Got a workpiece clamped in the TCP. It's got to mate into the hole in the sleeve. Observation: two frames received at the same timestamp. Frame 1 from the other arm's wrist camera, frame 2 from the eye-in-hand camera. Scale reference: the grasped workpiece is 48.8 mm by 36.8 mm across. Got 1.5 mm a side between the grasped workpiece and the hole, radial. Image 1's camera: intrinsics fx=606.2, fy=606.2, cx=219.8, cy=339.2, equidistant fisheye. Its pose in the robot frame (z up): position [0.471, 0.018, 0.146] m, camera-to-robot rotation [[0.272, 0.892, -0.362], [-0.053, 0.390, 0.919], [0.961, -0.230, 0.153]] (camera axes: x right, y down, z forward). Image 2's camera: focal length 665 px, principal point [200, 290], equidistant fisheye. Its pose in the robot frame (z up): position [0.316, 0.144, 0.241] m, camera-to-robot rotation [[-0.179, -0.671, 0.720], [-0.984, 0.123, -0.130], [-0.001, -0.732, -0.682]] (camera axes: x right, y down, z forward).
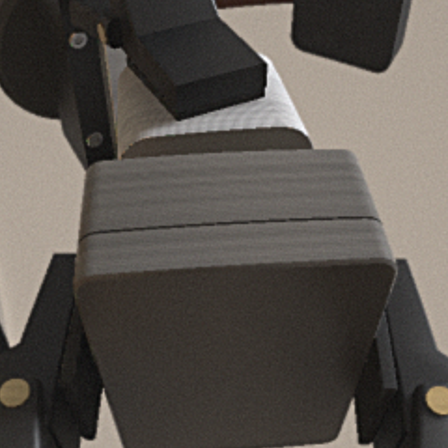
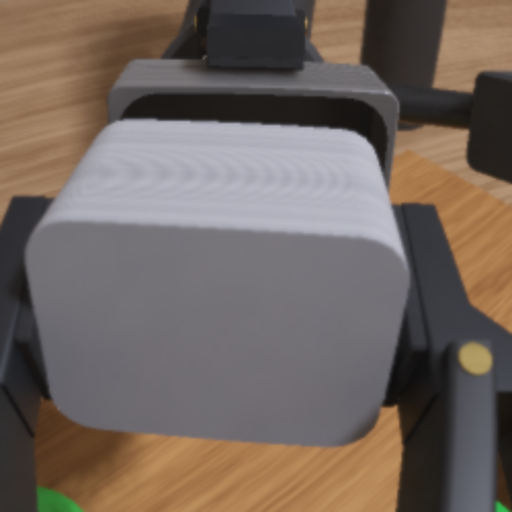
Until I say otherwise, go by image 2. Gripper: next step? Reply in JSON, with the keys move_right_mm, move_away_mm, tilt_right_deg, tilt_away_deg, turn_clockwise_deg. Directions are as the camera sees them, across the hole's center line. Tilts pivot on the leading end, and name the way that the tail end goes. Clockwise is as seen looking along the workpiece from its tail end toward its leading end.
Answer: {"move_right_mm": 3.8, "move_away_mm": 0.6, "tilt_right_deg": 5, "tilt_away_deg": -3, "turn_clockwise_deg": 0}
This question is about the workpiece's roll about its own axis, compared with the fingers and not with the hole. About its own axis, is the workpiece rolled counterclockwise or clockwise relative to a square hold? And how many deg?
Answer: 0.1° counterclockwise
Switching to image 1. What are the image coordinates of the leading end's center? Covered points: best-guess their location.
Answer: [218, 233]
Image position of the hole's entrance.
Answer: [223, 270]
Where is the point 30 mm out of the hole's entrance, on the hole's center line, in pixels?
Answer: [211, 168]
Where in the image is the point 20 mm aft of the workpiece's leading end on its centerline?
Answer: [206, 177]
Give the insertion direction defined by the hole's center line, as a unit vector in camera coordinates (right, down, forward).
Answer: [0.08, 0.82, -0.57]
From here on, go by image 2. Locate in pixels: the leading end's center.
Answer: [232, 220]
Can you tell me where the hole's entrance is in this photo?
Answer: [251, 192]
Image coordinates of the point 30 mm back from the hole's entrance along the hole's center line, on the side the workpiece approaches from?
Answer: [257, 268]
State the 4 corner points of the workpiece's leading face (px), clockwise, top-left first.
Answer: [89, 118], [382, 132], [356, 312], [106, 296]
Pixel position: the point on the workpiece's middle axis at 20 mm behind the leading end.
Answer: [222, 283]
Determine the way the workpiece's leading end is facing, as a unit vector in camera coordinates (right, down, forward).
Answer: [0.12, -0.57, 0.81]
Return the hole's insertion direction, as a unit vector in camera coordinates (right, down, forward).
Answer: [0.04, -0.52, 0.85]
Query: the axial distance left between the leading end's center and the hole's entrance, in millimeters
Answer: 13
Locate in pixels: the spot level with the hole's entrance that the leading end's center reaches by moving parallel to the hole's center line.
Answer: [231, 190]
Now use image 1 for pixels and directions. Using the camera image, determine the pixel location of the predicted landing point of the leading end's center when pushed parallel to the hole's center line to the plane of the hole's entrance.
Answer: [224, 283]
